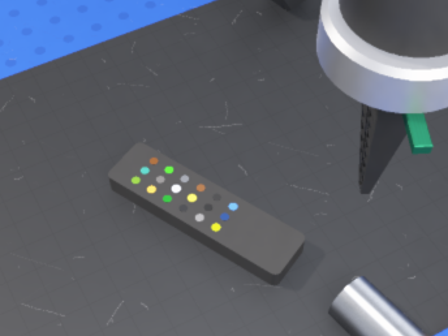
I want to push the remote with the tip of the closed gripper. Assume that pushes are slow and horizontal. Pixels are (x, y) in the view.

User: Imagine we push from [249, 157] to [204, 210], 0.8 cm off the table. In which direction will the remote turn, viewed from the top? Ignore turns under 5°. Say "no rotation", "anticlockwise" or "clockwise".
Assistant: no rotation
